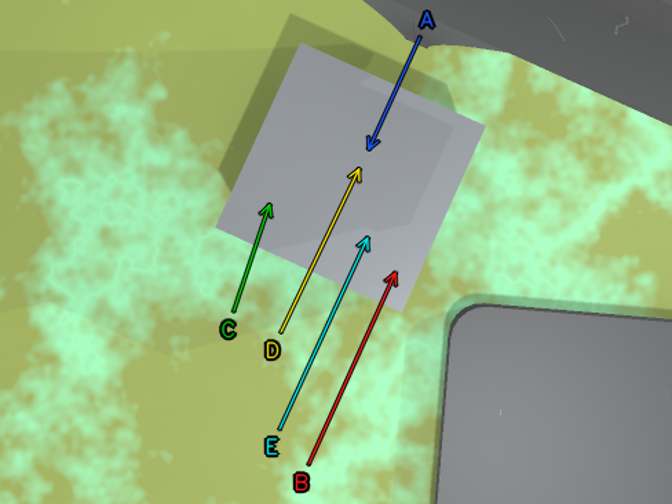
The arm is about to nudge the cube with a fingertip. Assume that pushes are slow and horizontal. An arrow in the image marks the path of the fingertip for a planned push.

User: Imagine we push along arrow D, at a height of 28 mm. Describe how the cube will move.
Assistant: It slides along with almost no turn.
